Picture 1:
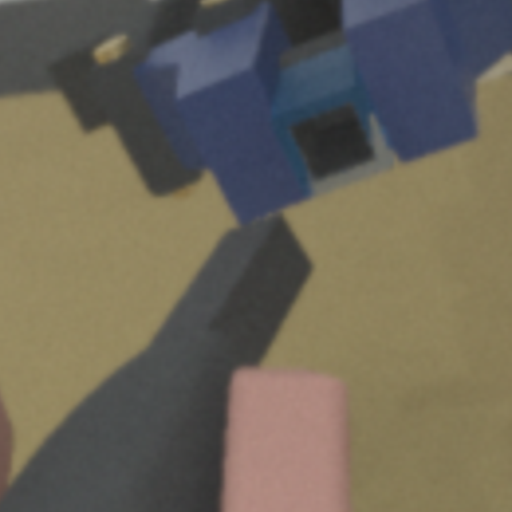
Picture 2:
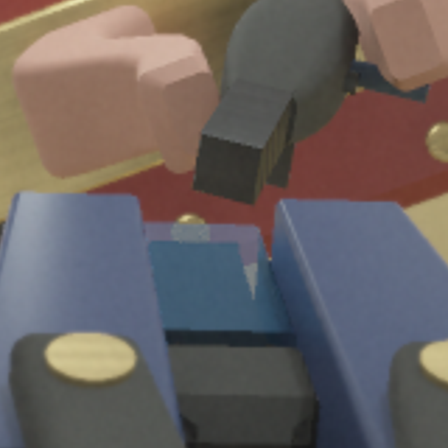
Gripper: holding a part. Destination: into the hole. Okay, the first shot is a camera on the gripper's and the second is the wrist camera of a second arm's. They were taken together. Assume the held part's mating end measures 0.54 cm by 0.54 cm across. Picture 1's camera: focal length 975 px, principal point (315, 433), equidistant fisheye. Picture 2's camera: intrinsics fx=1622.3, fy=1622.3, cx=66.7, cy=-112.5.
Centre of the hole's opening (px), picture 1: (332, 143)
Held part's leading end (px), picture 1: (271, 246)
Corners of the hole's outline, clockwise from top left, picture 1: (290, 127), (350, 103), (374, 159), (315, 181)
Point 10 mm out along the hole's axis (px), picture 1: (333, 185)
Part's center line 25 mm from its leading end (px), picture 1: (129, 480)
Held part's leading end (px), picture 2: (226, 169)
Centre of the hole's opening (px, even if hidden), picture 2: (191, 283)
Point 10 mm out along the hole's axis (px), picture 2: (176, 220)
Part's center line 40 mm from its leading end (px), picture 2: (308, 32)
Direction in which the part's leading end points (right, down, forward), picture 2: [-0.31, 0.20, -0.93]
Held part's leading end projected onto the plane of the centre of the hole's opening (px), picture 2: (262, 277)
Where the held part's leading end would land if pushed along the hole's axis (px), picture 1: (281, 157)
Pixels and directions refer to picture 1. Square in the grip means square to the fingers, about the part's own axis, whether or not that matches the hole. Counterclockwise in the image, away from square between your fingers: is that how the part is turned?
Yes
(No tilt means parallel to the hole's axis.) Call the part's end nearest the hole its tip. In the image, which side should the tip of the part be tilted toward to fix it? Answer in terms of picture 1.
Left
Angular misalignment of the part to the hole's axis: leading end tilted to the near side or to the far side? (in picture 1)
Near side
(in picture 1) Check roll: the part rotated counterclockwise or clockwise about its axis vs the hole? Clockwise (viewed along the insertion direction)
Counterclockwise
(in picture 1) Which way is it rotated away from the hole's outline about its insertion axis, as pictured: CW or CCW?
CCW
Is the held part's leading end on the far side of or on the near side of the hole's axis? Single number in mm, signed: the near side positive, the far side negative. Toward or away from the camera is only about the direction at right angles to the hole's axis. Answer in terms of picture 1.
-1.7
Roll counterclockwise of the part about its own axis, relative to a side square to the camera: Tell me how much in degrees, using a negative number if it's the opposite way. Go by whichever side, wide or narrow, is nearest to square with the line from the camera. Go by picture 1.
-34
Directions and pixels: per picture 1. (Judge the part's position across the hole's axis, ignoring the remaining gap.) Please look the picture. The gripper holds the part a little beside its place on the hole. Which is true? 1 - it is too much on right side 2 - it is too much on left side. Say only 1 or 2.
2
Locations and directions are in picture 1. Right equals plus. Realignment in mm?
4.8 mm
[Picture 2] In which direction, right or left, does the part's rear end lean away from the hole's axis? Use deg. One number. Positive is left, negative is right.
-19
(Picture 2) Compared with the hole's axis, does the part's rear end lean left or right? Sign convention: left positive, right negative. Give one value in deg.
-19
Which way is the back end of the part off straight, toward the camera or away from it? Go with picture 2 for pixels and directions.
Away from the camera, by 8°.
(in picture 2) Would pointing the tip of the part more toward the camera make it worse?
Yes
